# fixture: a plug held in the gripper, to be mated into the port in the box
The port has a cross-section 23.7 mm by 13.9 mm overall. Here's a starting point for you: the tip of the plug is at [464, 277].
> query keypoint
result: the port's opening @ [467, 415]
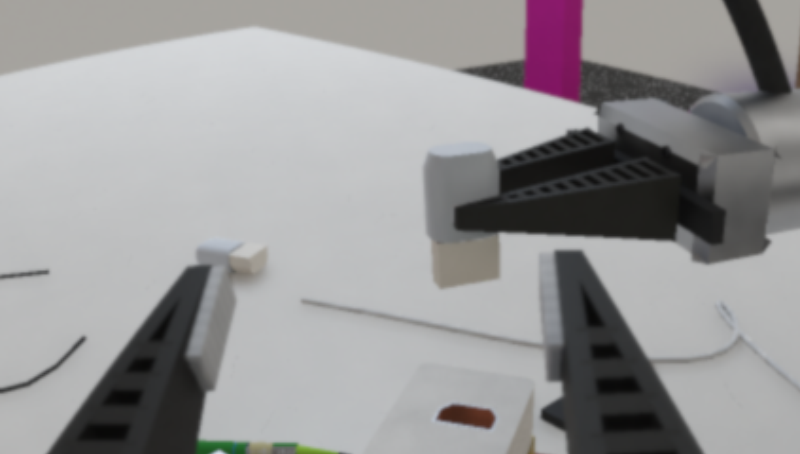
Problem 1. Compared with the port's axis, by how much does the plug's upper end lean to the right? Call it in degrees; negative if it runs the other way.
-1

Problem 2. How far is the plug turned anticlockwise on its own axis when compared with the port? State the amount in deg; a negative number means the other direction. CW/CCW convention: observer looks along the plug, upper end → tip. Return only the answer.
37

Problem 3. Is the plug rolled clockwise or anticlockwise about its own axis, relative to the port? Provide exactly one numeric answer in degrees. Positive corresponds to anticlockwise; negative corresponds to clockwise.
37

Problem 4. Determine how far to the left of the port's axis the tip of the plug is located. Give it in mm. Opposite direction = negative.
0.9

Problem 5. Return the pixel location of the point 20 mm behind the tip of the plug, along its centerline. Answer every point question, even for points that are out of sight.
[462, 226]

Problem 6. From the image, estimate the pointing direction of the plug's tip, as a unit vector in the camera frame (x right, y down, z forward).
[0.02, 0.90, 0.43]

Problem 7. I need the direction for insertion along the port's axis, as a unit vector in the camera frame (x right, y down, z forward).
[-0.01, 0.89, 0.46]

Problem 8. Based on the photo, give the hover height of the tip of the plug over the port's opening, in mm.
62.0

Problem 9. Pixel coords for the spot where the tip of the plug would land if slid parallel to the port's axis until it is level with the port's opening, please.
[465, 415]
